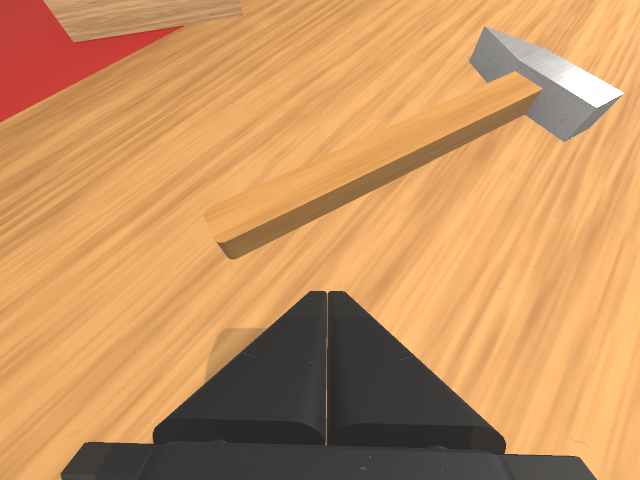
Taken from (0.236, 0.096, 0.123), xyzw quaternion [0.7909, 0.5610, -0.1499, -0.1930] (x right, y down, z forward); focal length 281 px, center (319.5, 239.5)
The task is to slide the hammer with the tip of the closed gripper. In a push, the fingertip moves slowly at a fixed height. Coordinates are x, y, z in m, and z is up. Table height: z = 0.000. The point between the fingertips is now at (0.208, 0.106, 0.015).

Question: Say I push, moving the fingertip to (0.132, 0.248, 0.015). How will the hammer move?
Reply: It slides, and turns clockwise by about 10° (seen from above).

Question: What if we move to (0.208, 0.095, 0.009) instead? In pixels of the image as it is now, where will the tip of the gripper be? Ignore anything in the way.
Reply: (300, 316)
